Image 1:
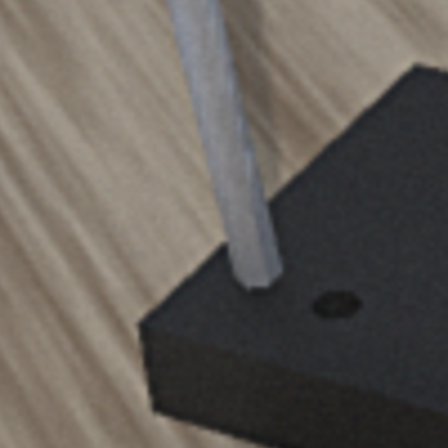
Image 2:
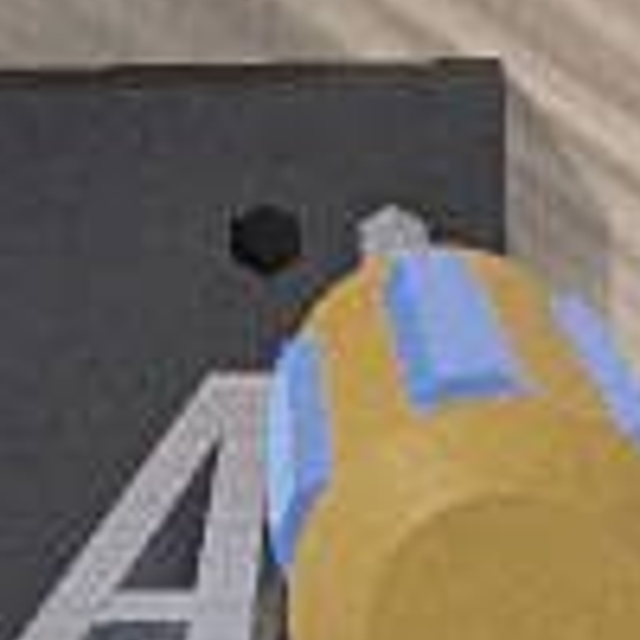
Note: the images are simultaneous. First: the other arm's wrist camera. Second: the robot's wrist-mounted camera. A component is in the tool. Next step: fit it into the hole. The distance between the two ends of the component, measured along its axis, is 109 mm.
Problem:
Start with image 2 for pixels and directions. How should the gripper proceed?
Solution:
Swing the component's rear end 4° left and 3° down in the image, pivoting on its tip. Move the component 9.7 mm left. Then push it straight in.
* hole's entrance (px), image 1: [336, 305]
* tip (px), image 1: [259, 277]
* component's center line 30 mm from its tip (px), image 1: [204, 47]
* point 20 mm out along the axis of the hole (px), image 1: [318, 151]
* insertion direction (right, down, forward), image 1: [0.09, 0.80, 0.59]
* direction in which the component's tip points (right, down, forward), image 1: [0.18, 0.78, 0.60]
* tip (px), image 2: [392, 238]
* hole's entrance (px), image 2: [266, 241]
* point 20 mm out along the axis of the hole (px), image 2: [247, 299]
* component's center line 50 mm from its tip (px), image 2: [428, 361]
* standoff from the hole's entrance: 1.2 mm
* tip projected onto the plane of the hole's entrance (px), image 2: [392, 235]
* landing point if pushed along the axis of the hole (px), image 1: [261, 286]

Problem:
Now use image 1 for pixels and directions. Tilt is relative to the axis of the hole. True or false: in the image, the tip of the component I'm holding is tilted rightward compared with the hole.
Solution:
True

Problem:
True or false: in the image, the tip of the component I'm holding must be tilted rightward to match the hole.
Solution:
False

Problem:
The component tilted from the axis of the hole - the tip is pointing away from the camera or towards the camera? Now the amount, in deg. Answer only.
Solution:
0°
